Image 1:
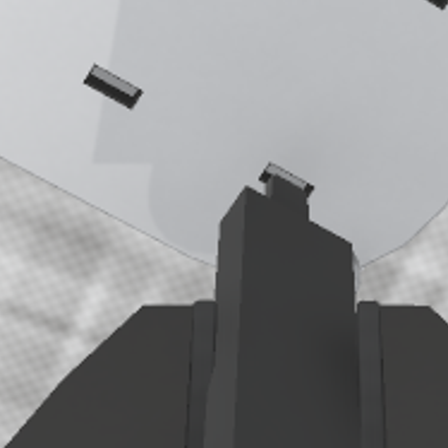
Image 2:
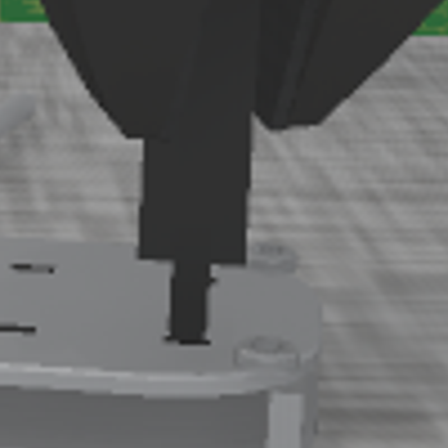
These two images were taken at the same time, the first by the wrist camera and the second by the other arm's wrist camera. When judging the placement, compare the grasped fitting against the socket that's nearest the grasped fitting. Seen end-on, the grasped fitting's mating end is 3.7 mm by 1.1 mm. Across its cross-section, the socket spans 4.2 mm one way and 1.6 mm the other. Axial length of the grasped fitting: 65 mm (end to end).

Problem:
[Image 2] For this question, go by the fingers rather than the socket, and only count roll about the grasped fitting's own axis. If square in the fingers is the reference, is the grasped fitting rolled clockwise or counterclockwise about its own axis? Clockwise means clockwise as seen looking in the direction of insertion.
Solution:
clockwise
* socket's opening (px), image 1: (286, 183)
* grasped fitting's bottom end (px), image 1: (286, 184)
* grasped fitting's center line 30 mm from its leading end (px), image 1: (285, 392)
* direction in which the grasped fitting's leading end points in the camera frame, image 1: [-0.03, -0.56, 0.83]
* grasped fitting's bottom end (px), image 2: (187, 339)
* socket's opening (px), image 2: (187, 341)
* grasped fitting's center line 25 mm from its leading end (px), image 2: (201, 83)
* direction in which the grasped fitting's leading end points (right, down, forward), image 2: [-0.04, 0.99, 0.16]
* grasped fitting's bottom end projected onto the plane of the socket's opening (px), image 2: (187, 341)
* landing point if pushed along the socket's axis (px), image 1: (286, 183)
